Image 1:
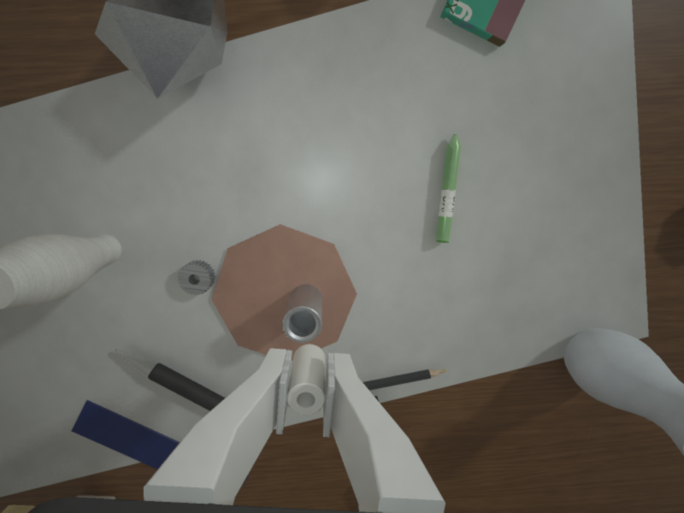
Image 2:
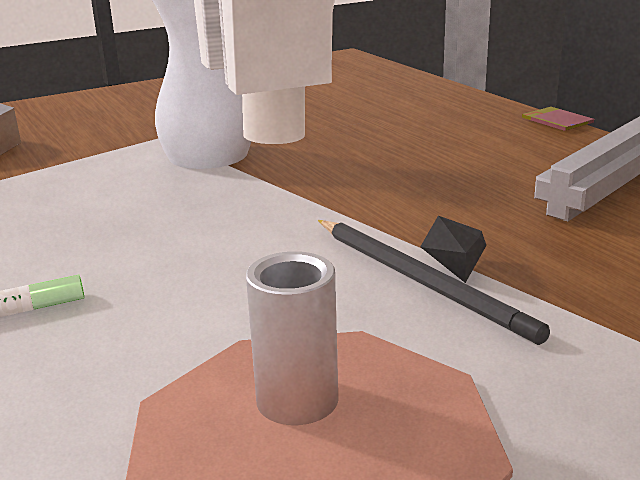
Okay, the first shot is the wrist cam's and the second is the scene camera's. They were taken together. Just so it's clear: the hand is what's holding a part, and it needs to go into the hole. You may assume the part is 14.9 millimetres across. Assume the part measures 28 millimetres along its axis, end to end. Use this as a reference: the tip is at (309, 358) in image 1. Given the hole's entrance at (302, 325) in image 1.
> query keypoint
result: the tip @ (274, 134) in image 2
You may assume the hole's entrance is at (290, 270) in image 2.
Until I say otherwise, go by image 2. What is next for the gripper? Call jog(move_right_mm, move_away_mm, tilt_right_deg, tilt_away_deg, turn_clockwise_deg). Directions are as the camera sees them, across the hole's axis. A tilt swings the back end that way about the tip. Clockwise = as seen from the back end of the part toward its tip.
jog(2.1, -5.5, -3, -1, 0)
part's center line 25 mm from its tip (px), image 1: (306, 395)
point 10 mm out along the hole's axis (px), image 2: (288, 235)
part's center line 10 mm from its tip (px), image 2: (273, 94)
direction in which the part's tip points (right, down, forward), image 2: [-0.01, 0.91, 0.42]
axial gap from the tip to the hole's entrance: 34.7 mm
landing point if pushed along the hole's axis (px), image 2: (281, 261)
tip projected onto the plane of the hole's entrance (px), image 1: (312, 325)
